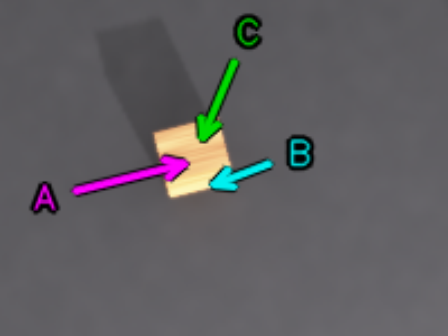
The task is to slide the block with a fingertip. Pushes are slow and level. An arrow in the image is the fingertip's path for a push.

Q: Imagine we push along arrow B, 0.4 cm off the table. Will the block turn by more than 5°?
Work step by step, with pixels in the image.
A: The push goes from (268, 163) to (214, 184).
In the image, it goes mostly left.
The center of mass is at (193, 158). Projected to the push's height, it's at (194, 164).
The push's line passes below the center of mass.
Pushing left, below the center of mass, turns it clockwise.
Answer: Yes
